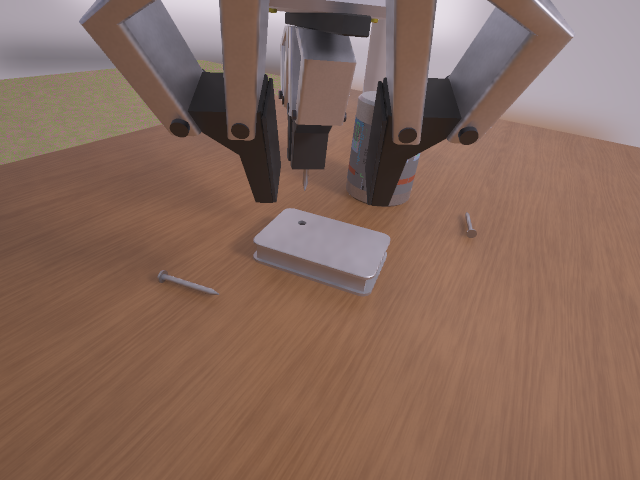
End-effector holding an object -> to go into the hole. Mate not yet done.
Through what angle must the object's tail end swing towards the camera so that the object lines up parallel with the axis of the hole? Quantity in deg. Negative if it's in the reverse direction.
+2
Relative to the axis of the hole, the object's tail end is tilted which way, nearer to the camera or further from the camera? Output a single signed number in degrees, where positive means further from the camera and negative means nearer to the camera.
+2
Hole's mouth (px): (302, 222)
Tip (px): (304, 190)
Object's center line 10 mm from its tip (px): (305, 173)
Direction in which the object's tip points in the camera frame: [-0.08, 0.86, 0.51]
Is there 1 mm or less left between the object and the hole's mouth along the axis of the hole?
No
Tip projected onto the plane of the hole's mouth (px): (302, 223)
